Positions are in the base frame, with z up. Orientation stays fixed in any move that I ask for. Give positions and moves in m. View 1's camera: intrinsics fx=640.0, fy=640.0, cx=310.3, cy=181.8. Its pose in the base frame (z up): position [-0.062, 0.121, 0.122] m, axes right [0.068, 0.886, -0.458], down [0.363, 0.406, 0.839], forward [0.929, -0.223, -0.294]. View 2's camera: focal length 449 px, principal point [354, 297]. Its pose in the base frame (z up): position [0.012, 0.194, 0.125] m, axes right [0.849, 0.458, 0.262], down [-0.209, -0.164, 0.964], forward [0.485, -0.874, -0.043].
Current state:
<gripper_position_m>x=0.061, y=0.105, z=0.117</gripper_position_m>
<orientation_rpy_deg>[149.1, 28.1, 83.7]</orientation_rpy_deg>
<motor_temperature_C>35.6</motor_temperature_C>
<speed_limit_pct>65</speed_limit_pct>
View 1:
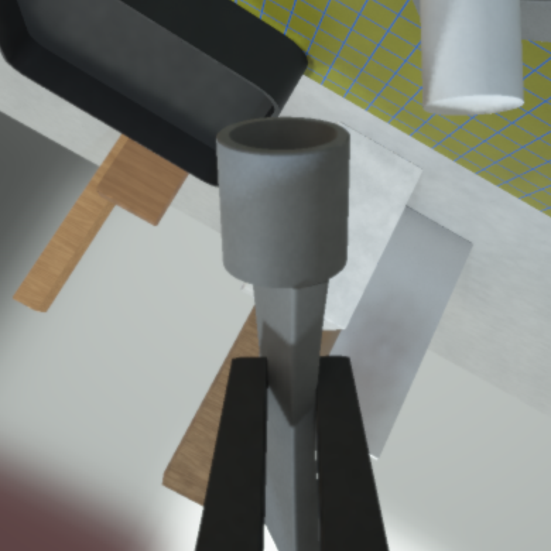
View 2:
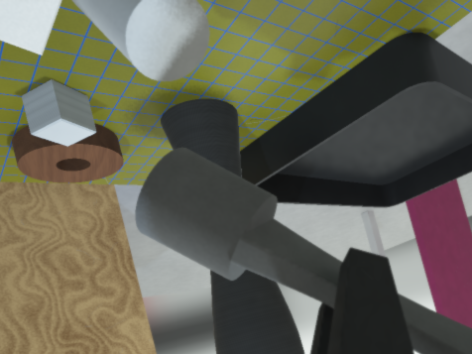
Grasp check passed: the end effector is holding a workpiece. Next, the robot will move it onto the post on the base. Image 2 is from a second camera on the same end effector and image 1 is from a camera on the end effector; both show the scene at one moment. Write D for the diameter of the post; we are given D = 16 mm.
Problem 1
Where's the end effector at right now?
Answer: x=0.061, y=0.105, z=0.117

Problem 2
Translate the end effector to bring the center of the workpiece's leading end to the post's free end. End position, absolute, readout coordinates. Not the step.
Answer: x=0.064, y=0.130, z=0.098
